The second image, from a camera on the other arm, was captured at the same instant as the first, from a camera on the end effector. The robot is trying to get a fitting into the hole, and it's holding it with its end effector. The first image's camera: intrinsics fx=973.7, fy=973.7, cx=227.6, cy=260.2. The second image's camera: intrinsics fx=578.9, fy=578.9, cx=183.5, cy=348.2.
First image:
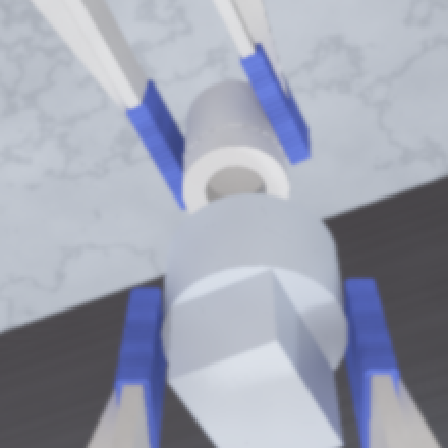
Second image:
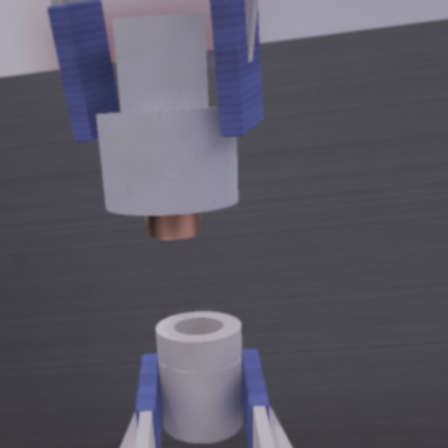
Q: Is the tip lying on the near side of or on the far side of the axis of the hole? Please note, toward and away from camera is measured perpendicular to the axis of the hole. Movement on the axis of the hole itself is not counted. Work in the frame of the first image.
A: near side
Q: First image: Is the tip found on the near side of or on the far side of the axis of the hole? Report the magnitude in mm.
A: near side, 7 mm
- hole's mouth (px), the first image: x=235, y=191
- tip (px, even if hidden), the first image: x=250, y=240
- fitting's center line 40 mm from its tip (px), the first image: x=256, y=375
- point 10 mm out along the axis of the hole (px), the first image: x=236, y=216
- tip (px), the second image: x=173, y=233
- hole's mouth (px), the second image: x=198, y=325
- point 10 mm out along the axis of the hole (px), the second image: x=196, y=293
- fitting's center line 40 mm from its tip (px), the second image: x=163, y=68
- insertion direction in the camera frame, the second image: [0.05, 0.92, 0.39]
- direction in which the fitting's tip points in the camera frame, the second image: [0.05, 0.92, 0.39]
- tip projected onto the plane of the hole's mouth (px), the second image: x=179, y=332
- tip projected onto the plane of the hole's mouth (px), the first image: x=247, y=167
